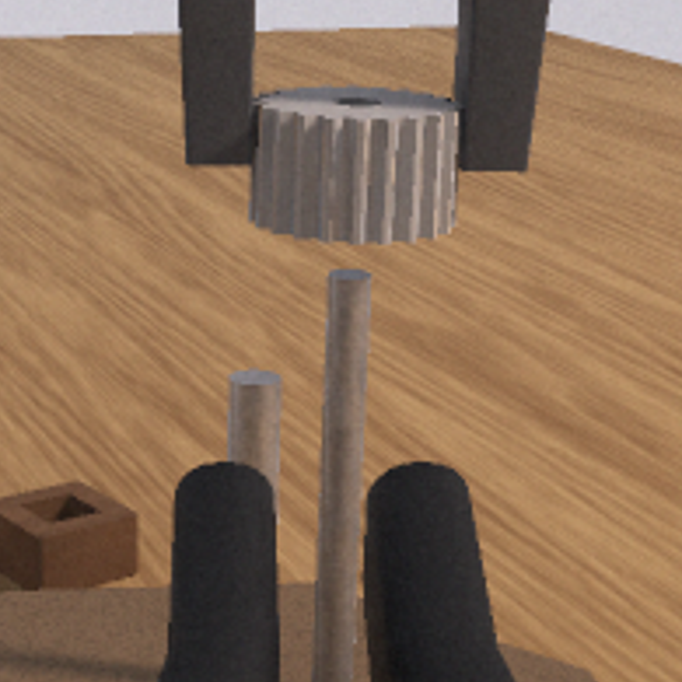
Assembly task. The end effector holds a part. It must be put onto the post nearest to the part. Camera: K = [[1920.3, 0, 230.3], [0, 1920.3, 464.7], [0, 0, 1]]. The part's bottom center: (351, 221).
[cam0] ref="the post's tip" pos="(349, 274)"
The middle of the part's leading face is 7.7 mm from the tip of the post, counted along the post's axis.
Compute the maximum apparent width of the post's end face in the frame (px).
44 px
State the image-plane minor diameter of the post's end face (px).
11 px
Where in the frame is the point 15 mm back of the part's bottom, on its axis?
(356, 113)
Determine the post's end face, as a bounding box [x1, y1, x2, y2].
[328, 268, 371, 279]
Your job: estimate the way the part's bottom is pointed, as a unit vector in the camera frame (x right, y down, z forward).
[-0.02, 0.94, 0.34]
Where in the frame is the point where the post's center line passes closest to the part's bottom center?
(352, 221)
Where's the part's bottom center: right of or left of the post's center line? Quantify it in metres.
Left, 0.0001 m
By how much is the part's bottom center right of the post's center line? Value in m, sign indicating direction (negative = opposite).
-0.0001
